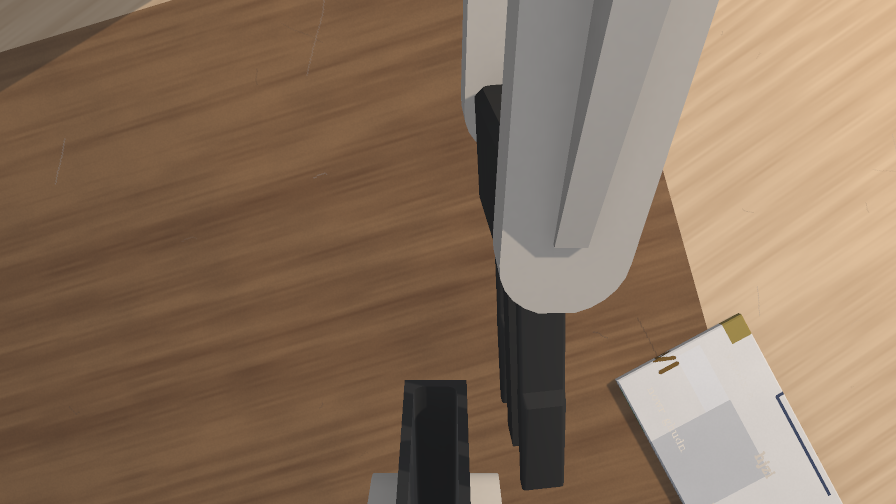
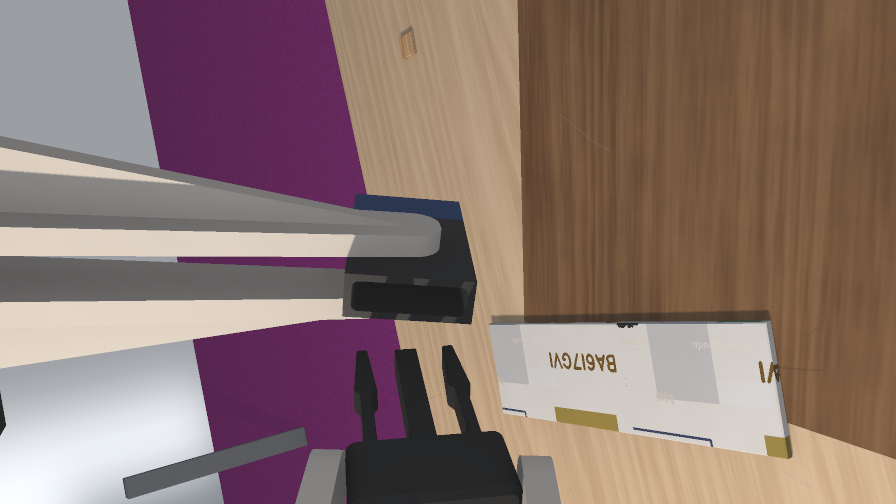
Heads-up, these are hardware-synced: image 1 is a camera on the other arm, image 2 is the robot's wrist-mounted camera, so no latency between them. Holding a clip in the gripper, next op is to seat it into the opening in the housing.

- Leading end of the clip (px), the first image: (529, 436)
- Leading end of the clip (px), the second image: (405, 359)
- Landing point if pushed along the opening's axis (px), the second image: (405, 356)
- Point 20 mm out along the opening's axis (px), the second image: (411, 358)
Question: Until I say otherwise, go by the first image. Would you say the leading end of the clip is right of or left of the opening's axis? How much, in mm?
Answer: Right, 12.6 mm
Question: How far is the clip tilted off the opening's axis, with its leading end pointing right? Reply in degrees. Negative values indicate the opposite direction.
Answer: 4
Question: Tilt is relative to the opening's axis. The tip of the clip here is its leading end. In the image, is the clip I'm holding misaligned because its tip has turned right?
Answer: Yes
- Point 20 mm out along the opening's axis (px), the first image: (432, 325)
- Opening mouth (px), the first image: (434, 443)
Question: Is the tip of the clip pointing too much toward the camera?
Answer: Yes
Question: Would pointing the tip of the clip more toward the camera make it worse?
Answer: Yes
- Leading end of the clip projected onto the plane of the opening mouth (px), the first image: (529, 442)
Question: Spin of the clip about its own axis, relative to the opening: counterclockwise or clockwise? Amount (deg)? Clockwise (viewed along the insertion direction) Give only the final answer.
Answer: Counterclockwise, 5°
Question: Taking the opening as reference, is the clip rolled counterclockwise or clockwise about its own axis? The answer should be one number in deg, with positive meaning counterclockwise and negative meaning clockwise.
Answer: 5
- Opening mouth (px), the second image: (409, 299)
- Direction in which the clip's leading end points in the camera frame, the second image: [-0.16, -0.36, 0.92]
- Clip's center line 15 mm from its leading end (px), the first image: (527, 343)
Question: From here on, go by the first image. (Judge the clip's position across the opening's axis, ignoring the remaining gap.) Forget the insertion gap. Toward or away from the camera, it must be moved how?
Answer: Toward the camera
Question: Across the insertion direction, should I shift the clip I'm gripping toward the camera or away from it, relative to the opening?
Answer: I should shift it toward the camera.
